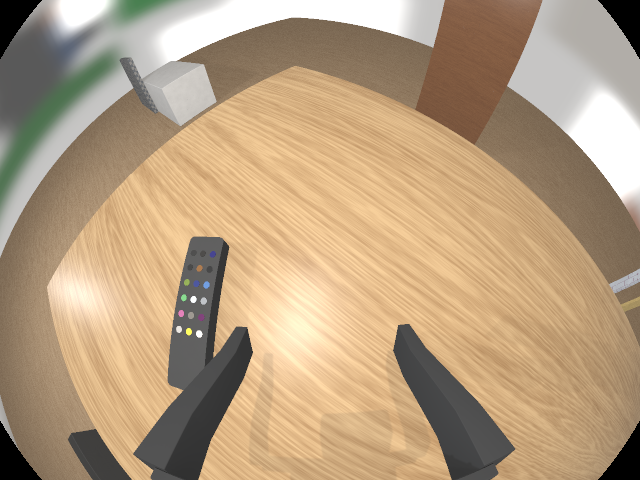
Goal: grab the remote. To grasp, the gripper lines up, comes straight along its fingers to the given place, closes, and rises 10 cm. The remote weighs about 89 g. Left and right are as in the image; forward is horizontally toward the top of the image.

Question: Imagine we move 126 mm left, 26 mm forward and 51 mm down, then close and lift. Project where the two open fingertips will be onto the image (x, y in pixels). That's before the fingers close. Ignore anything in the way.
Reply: (158, 300) and (236, 308)

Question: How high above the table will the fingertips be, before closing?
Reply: 13 mm

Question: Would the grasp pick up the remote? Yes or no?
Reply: Yes

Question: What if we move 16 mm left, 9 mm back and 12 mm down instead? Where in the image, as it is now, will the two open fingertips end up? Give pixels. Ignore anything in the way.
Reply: (233, 350) and (368, 352)

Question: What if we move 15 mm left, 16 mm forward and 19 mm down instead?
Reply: (240, 318) and (367, 319)

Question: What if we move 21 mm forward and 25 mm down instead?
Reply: (261, 314) and (384, 312)

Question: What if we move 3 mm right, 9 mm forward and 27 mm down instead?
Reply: (265, 329) and (388, 327)

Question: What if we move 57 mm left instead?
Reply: (178, 330) and (307, 341)
